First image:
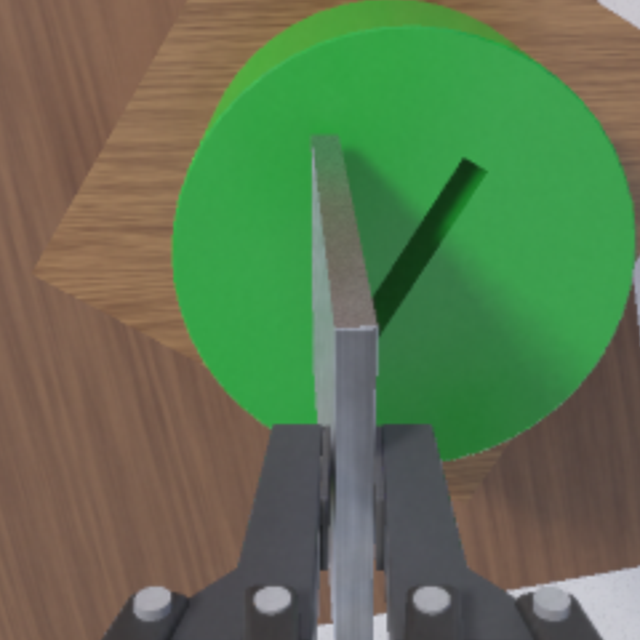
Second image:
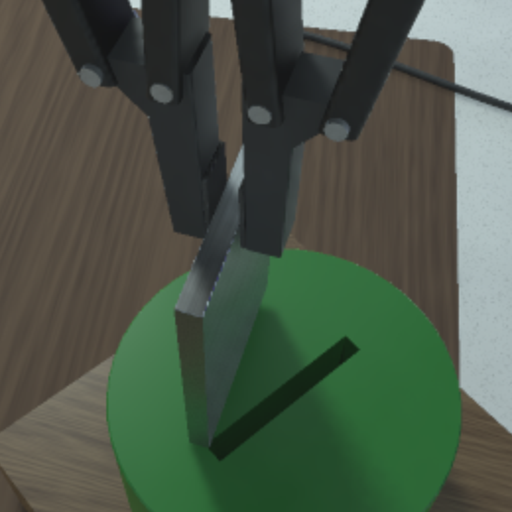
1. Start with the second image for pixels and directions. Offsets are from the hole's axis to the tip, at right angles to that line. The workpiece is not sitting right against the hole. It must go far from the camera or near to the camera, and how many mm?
Near to the camera, by 10 mm.
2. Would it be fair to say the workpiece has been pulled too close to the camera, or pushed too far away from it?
pushed
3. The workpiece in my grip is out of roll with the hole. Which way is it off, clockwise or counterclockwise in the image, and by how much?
Counterclockwise, by 31°.
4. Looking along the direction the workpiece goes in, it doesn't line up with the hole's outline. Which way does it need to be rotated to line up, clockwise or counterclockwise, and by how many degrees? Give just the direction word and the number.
clockwise 31
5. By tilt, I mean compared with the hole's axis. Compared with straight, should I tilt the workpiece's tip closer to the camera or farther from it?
Closer to the camera.
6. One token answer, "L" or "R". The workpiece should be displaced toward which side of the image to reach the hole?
R
